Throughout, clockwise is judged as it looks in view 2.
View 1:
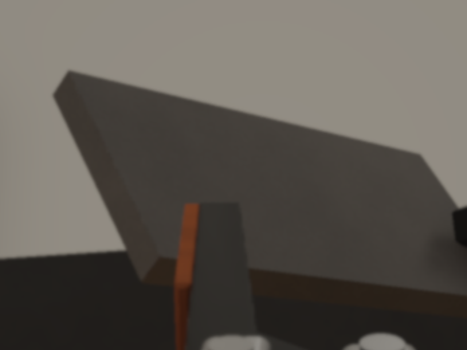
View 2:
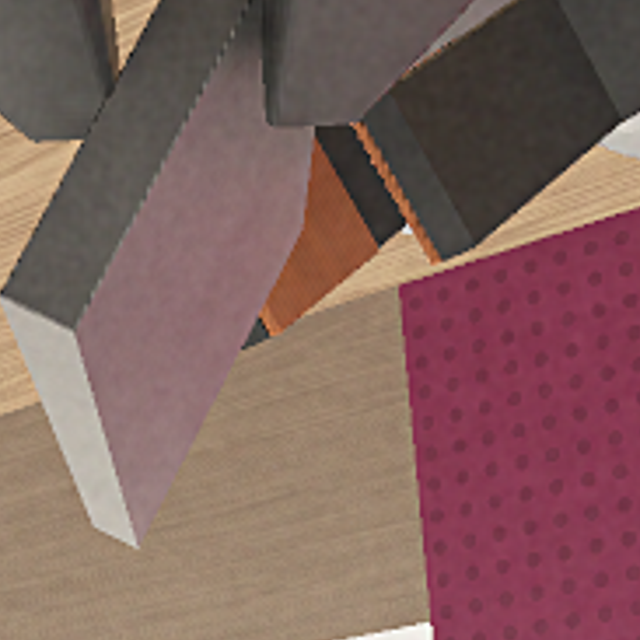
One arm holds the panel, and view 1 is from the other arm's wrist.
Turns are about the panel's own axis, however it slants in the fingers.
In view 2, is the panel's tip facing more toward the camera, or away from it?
Away

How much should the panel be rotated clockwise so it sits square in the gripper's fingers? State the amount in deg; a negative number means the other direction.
-30
